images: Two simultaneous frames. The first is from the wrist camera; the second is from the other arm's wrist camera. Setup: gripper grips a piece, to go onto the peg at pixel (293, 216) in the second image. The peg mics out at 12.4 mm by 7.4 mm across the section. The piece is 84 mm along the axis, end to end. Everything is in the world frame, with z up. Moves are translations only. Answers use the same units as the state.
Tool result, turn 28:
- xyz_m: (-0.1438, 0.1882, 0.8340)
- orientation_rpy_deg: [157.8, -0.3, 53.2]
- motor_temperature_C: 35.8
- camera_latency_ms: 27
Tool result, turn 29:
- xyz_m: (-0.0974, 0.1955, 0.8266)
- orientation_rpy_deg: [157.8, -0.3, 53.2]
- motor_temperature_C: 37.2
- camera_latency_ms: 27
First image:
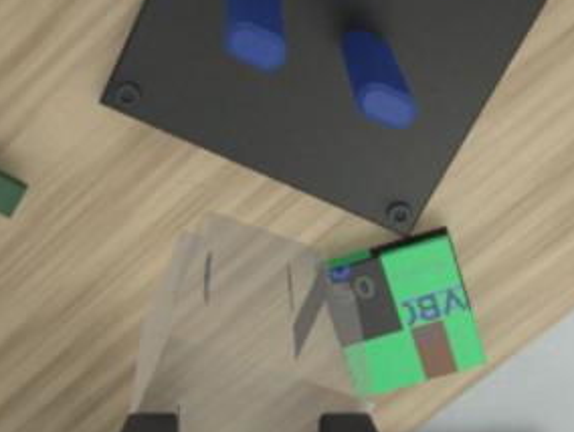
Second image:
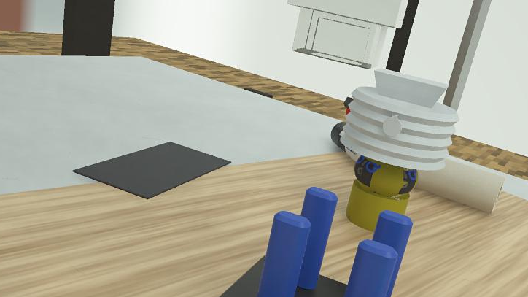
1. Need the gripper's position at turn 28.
(-0.1438, 0.1882, 0.8340)
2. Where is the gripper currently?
(-0.0974, 0.1955, 0.8266)
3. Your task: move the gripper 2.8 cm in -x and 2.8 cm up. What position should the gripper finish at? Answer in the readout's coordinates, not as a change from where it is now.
(-0.1254, 0.1955, 0.8546)
